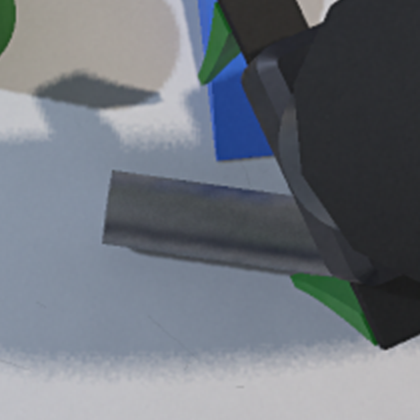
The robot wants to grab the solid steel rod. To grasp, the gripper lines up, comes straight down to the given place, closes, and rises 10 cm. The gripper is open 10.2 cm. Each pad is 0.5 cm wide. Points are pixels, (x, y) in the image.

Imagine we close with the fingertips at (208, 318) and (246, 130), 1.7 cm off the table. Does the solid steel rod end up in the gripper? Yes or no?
Yes
